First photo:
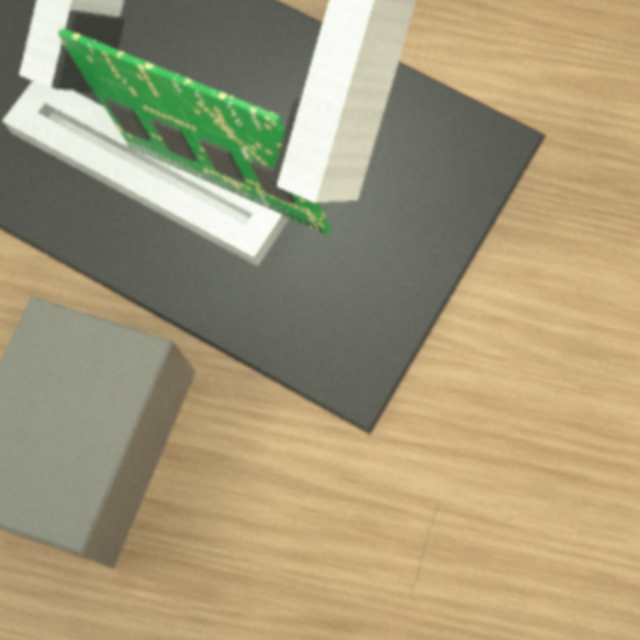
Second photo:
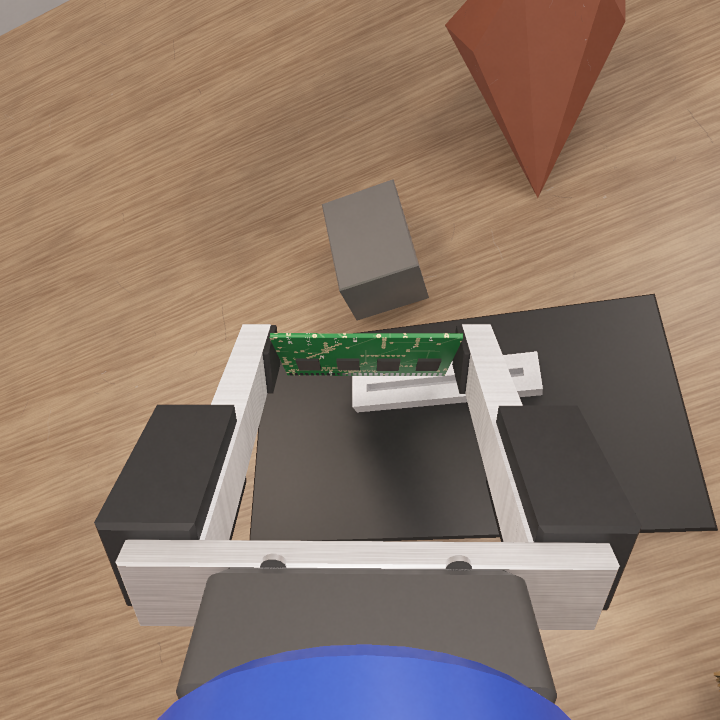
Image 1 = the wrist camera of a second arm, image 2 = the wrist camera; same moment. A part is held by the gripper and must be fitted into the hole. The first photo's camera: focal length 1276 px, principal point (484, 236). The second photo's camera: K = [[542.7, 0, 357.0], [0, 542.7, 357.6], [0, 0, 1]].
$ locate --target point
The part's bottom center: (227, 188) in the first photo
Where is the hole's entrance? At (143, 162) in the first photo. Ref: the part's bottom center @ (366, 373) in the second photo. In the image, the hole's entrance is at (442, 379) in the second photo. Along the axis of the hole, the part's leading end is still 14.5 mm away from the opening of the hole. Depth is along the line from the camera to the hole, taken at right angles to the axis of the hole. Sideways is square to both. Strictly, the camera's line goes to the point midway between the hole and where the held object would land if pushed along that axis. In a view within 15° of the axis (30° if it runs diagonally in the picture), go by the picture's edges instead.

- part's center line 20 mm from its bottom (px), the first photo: (197, 134)
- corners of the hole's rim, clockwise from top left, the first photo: (44, 102), (253, 213), (246, 224), (36, 112)
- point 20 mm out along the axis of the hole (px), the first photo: (123, 126)
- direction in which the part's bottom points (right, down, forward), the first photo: [0.15, 0.55, 0.82]
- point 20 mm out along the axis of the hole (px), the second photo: (434, 359)
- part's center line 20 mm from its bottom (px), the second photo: (366, 357)
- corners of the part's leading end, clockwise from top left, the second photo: (290, 371), (442, 372), (442, 376), (290, 375)
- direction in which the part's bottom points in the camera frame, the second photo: [0.01, 0.32, 0.95]
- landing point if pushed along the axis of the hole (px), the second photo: (375, 387)
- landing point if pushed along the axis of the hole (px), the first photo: (237, 211)

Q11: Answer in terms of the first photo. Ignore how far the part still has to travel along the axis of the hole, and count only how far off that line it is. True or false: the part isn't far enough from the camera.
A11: True

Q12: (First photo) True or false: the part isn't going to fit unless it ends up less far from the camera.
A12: False

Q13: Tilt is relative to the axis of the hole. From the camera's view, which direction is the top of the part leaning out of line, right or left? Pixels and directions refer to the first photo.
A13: Left

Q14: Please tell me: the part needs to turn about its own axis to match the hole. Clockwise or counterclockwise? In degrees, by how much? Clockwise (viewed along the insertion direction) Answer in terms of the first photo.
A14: 1° counterclockwise

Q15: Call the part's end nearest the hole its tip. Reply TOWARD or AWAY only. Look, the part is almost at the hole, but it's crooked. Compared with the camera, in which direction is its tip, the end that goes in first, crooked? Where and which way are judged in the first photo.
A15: TOWARD

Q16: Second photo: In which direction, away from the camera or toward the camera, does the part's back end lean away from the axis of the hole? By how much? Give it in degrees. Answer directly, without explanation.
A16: 12° toward

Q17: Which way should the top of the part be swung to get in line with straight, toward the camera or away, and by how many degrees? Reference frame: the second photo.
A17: Away from the camera, 12°
